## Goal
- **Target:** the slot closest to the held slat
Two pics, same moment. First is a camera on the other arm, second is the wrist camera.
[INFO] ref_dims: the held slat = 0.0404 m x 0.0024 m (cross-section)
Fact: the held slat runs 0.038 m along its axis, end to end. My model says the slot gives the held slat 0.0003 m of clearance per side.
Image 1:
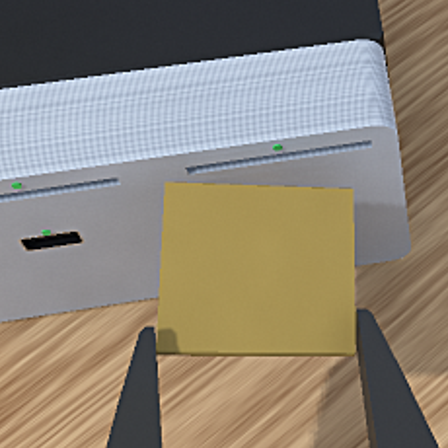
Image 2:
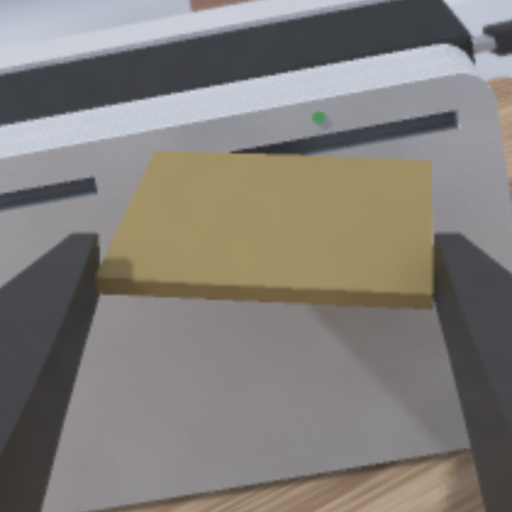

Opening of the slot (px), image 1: (280, 157)
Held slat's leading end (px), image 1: (260, 187)
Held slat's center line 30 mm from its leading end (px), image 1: (258, 317)
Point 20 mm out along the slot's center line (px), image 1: (288, 234)
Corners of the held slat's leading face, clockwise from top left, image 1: (164, 181), (353, 188), (352, 192), (165, 186)
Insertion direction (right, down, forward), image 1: [-0.19, -0.85, 0.50]
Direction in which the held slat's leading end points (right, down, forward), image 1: [-0.06, -0.92, 0.39]
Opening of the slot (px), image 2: (323, 143)
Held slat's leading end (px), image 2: (291, 162)
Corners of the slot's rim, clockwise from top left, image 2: (189, 159), (456, 110), (459, 128), (193, 177)
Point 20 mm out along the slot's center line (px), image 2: (327, 181)
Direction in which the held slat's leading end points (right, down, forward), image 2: [0.11, -0.43, 0.90]
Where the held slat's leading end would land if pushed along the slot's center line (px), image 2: (291, 149)
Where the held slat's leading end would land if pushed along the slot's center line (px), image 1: (257, 160)

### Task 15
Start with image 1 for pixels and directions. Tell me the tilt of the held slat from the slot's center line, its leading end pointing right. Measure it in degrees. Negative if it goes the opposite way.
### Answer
6

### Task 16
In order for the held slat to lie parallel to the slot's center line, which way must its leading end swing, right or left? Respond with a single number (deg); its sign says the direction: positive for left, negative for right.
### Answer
6

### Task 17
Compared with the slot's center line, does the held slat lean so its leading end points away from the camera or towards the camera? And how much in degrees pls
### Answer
Towards, 8°

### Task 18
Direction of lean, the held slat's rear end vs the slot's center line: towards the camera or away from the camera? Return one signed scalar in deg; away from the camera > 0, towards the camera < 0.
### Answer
8

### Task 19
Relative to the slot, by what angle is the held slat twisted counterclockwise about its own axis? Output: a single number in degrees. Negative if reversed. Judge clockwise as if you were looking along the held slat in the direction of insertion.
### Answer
-11

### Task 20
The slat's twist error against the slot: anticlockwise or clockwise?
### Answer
The twist error is clockwise.

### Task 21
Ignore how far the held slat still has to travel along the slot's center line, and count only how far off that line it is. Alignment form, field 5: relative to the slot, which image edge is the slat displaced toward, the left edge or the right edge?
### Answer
Left edge

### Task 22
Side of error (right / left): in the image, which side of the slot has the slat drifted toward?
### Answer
Left
